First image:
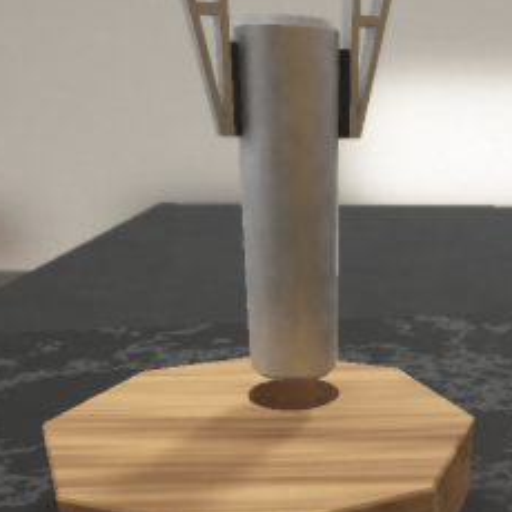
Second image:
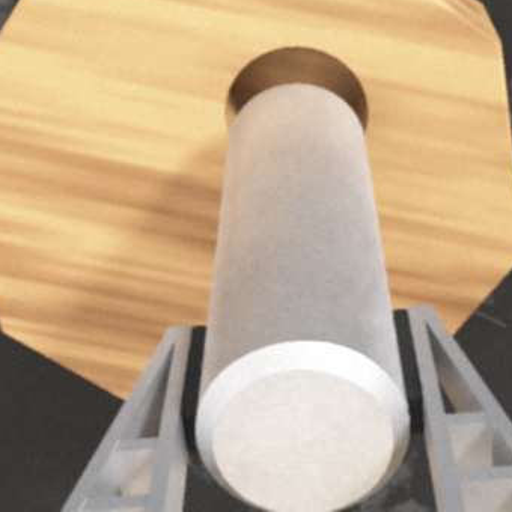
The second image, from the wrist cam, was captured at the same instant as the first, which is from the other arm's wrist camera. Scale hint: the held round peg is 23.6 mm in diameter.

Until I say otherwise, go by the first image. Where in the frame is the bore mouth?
(293, 393)

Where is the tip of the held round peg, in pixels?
(294, 369)

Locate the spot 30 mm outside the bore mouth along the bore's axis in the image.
(288, 285)

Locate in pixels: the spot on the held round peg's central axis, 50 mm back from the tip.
(289, 171)

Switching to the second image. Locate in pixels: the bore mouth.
(296, 114)

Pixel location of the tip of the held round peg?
(296, 142)

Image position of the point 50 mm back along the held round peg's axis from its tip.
(299, 294)

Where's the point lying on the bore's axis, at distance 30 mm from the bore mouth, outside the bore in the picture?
(293, 187)

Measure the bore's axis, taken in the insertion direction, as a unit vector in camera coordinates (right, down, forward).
[0.02, -0.40, 0.92]

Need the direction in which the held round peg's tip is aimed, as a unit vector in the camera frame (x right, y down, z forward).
[0.00, -0.40, 0.92]

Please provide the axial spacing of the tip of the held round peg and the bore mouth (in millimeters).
7.6 mm

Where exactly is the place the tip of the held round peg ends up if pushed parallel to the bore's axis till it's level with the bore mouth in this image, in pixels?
(297, 126)

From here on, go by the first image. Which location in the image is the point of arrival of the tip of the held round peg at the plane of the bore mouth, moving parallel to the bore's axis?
(295, 395)

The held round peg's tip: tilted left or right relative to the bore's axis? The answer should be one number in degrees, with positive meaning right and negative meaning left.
-1

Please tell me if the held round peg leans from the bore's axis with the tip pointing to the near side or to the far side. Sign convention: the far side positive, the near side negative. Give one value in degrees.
0

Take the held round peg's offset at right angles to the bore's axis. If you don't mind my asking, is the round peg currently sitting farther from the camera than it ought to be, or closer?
closer

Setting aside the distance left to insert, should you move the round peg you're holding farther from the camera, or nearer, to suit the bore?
Farther
